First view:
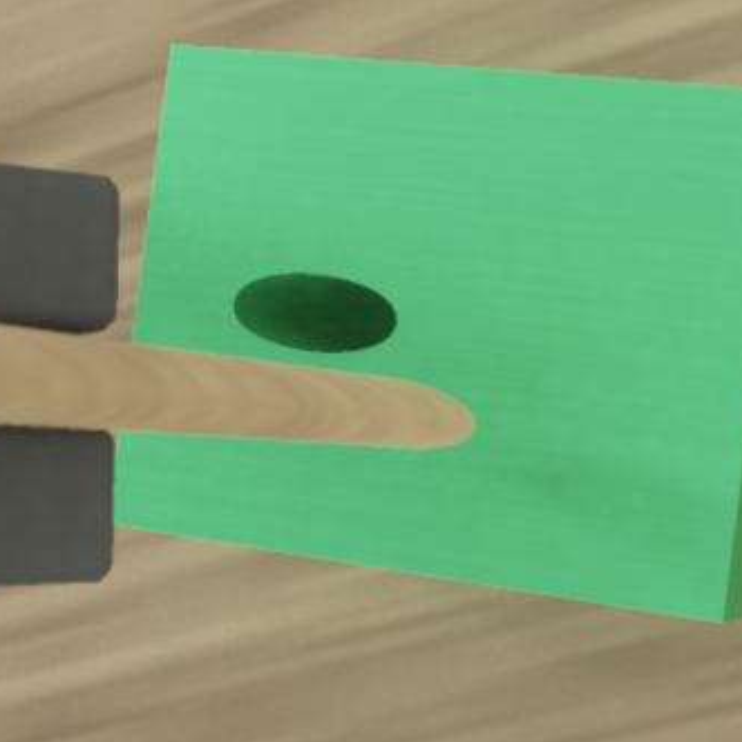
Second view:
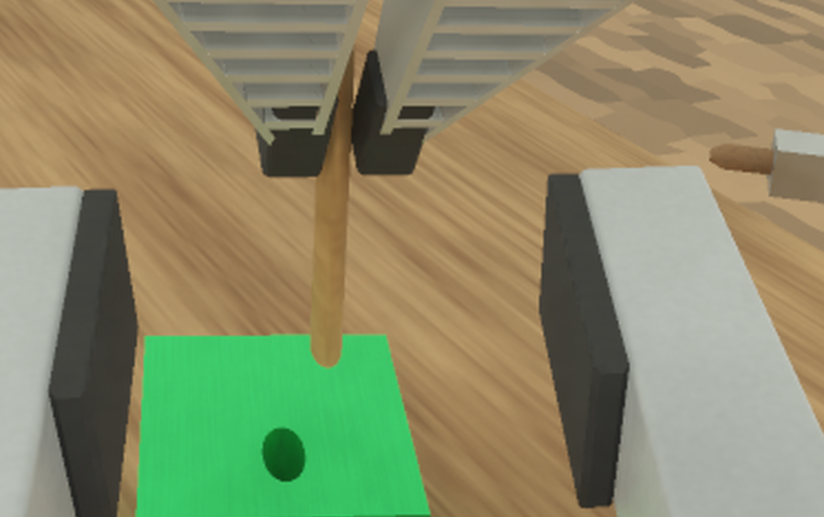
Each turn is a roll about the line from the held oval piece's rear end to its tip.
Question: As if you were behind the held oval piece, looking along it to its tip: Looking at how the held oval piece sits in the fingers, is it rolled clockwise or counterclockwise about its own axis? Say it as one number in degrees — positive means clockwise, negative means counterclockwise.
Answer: +9
